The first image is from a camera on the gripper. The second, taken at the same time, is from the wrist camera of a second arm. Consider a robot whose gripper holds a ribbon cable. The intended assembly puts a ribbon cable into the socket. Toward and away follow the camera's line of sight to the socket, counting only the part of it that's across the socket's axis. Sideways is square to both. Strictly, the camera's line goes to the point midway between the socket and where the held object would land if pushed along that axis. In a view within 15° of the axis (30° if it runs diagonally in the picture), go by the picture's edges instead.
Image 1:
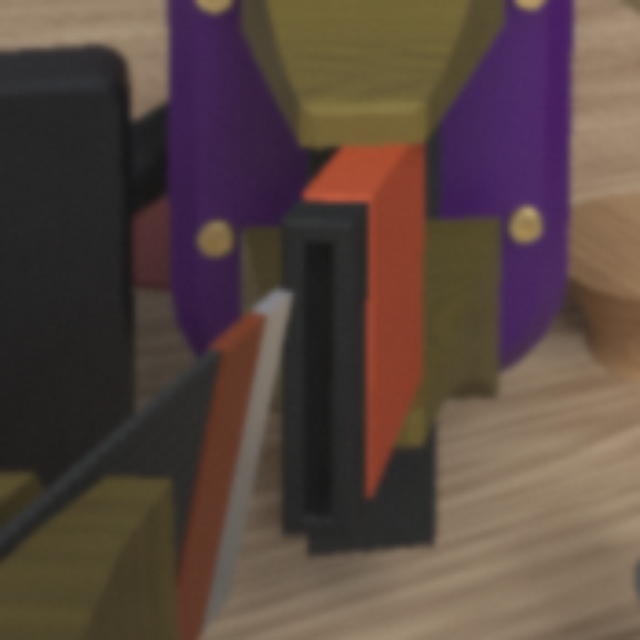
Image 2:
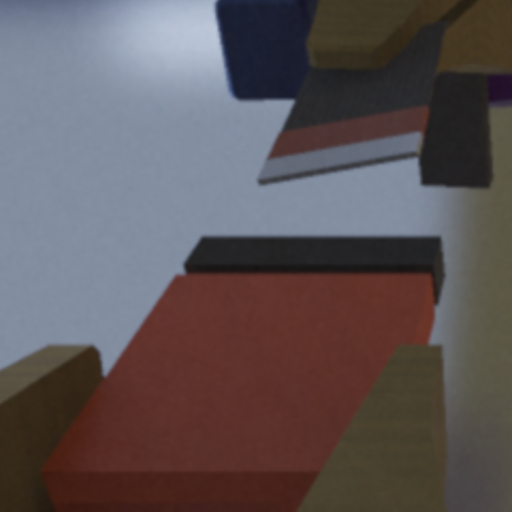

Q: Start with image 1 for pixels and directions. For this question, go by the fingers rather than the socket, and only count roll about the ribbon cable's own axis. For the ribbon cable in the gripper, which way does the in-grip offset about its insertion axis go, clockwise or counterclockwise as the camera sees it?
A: clockwise
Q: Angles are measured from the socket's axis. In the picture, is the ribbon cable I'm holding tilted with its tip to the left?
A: No
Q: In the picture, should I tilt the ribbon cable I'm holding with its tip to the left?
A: Yes
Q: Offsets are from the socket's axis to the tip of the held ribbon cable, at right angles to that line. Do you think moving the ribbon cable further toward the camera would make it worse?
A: Yes
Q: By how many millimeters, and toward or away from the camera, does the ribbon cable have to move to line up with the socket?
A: 3.5 mm away from the camera.
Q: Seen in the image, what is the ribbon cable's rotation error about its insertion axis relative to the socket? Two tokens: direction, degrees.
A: clockwise 10.7
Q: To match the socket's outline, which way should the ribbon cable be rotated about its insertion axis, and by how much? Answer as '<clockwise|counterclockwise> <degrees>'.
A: counterclockwise 10.7
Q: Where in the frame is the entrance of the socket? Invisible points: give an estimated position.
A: (316, 382)
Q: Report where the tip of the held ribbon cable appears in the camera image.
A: (252, 445)
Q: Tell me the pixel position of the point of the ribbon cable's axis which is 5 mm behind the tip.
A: (219, 481)
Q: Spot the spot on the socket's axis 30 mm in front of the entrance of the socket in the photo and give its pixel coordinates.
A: (175, 625)
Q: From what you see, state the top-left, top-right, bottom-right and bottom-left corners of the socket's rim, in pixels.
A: (302, 243), (331, 244), (330, 519), (302, 518)
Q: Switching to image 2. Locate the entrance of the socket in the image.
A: (326, 253)
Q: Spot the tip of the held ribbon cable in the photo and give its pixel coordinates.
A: (337, 168)
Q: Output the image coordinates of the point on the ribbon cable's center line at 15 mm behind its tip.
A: (360, 101)
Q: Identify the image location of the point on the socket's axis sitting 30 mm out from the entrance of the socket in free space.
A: (389, 114)
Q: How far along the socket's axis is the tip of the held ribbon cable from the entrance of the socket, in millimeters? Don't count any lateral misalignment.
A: 16.7 mm
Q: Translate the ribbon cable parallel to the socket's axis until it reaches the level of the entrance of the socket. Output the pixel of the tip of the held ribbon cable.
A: (293, 255)
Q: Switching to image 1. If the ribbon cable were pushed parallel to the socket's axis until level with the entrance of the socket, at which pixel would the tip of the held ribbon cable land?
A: (319, 337)
